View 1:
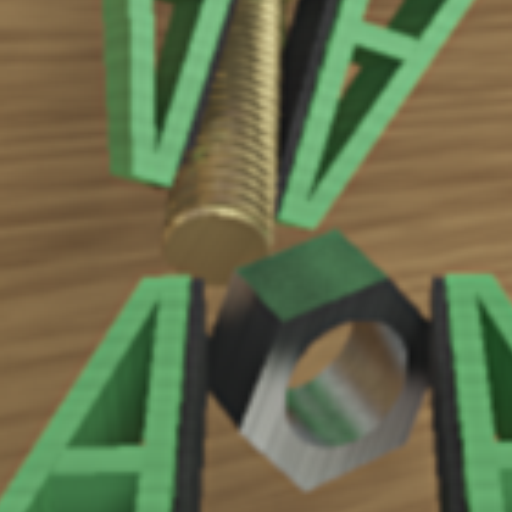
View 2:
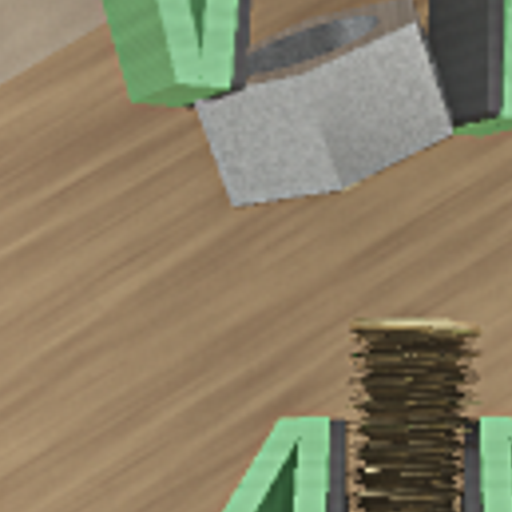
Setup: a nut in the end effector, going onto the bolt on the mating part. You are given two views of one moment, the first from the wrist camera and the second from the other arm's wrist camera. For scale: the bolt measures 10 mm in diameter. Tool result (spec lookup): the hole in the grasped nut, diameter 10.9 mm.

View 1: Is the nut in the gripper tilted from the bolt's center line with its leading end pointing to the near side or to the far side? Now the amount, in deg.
16 deg to the far side
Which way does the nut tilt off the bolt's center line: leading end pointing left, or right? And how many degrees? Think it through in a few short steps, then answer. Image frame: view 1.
Leading end at (295, 329)
10 mm back along its center line: (356, 395)
If it were straight, that would be at (291, 429)
The difference has a component of 62.7 px right
At about 13.04 px/mm, that's 62.7 / 13.04 = 4.8 mm
Its rear end leans asin(4.8 / 10) = 29° that way, so its leading end points left
Answer: 29 deg left
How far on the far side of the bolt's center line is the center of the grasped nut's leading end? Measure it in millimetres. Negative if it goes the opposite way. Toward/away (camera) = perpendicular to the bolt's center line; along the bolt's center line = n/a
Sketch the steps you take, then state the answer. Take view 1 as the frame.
View 1: leading end at (295, 329), bolt at (216, 250)
View 2: leading end at (345, 155), bolt at (416, 322)
Let g be the gap along the axis, d the offset away from view 1's camera, and s the offset to the right in view 1
s ≈ 7.1 mm
In view 1 it looks 5.7 mm out along the axis: 0.71 g + 0.7 d - 0.02 s = 5.7
In view 2 it looks 11.4 mm out along the axis: 1.0 g - 0.07 d + 0.02 s = 11.4
Solving: g = 11.1 mm, d = -2.9 mm
Answer: -2.9
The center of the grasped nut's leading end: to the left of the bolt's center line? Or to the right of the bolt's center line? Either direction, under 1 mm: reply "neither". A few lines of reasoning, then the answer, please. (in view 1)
Leading end at (295, 329), bolt at (216, 250)
Gap along the axis ≈ 11.0 mm
Pushed straight on, it lands at (299, 232)
Its miss has a component of 81.3 px right
Scale that way ≈ 11.49 px/mm
Offset = 81.3 / 11.49 = 7.1 mm
Answer: Right
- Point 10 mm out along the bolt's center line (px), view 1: (208, 338)
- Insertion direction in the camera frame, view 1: [0.02, -0.54, 0.84]
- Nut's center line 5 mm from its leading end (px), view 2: (322, 90)
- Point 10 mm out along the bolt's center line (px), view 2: (423, 184)
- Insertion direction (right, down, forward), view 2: [-0.05, 0.96, -0.27]
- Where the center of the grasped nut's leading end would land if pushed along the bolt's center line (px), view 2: (335, 313)
